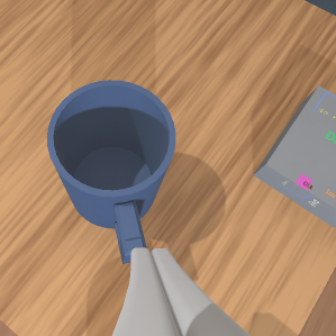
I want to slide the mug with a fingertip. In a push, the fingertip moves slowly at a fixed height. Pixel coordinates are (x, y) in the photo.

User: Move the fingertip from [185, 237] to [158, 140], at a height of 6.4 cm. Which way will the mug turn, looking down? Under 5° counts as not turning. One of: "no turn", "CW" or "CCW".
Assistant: CCW
